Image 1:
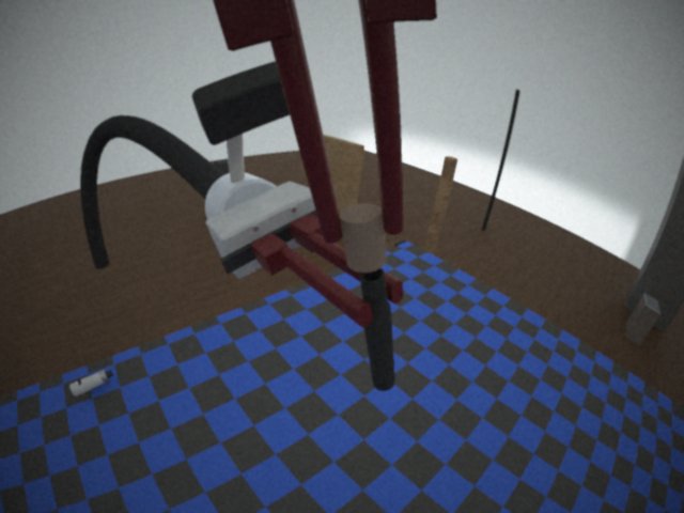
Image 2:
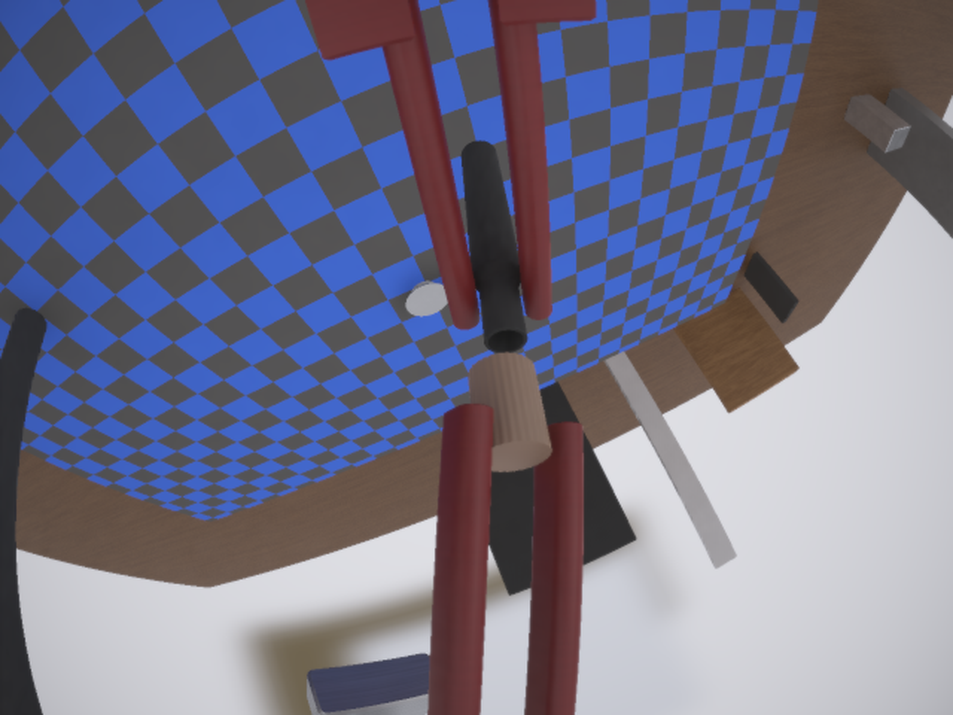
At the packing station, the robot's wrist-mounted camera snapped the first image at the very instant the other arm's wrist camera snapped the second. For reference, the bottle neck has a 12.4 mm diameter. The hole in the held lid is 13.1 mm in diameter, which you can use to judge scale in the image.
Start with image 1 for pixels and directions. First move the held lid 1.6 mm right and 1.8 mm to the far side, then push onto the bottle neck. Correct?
No. Swing the held lid's tail end 2.8 degrees to the near side, pivoting on its leading end. Then make that move, and push it straight on.
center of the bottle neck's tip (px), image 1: [371, 273]
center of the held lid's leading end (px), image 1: [366, 260]
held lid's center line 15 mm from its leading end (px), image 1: [363, 232]
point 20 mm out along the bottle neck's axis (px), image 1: [367, 240]
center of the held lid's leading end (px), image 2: [501, 373]
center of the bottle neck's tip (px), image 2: [506, 341]
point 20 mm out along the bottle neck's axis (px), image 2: [514, 403]
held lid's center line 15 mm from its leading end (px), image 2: [509, 422]
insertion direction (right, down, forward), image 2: [-0.07, -0.82, 0.57]
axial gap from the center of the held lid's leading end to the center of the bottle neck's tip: 10.0 mm
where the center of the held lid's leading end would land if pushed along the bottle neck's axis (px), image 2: [497, 343]
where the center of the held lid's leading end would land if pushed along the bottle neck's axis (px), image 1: [368, 276]
